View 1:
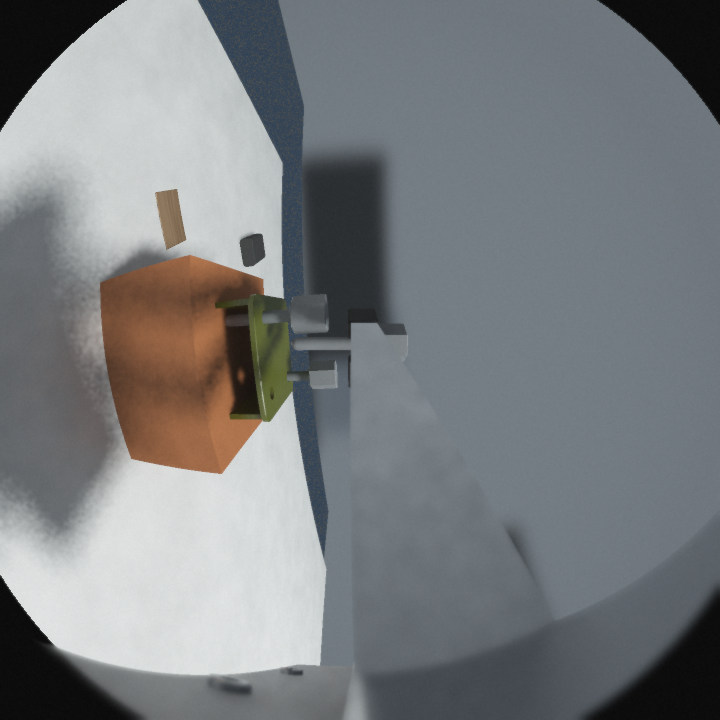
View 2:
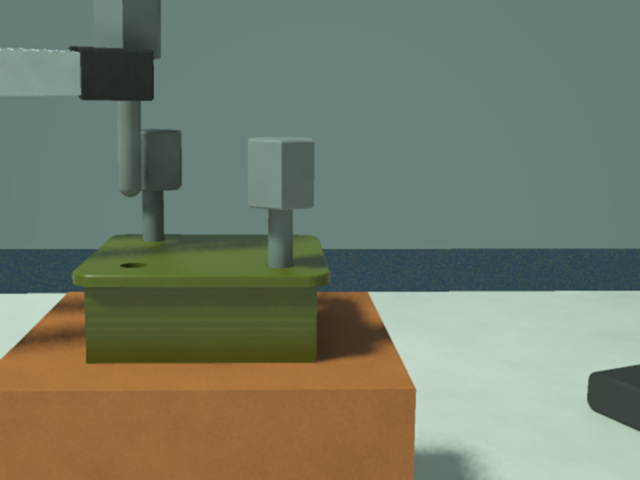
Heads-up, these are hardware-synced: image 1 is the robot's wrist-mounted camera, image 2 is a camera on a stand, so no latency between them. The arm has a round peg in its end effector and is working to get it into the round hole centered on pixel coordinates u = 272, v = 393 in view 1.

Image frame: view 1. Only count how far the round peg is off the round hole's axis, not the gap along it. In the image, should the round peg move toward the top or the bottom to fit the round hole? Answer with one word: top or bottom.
bottom
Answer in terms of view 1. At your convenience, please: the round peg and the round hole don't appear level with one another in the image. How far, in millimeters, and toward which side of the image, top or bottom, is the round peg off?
Toward the top, 25.0 mm
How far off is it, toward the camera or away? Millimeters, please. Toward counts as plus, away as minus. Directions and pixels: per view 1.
+9.9 mm
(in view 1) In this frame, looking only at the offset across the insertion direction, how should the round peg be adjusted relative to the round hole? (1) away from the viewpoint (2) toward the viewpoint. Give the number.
1
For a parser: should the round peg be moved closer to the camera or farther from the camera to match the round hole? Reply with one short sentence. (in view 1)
It should be moved farther from the camera.
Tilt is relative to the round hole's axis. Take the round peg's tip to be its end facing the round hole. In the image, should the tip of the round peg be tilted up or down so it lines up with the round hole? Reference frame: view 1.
down
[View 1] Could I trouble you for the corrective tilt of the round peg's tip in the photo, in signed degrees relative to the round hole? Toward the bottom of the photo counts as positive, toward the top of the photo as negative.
+3°
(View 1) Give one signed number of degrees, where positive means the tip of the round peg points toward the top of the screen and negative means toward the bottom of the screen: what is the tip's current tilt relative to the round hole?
3
